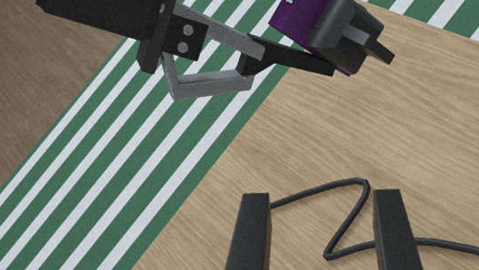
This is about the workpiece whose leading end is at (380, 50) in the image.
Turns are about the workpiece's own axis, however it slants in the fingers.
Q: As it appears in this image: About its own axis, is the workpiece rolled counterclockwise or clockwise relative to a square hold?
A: clockwise
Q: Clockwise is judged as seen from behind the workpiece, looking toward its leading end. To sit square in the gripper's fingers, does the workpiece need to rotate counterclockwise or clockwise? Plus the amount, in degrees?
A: 14° clockwise
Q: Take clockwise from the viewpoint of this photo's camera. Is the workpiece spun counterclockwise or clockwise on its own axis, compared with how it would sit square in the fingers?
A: clockwise
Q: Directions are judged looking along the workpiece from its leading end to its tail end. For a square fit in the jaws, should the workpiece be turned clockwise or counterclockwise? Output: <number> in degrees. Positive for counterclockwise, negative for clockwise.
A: 14
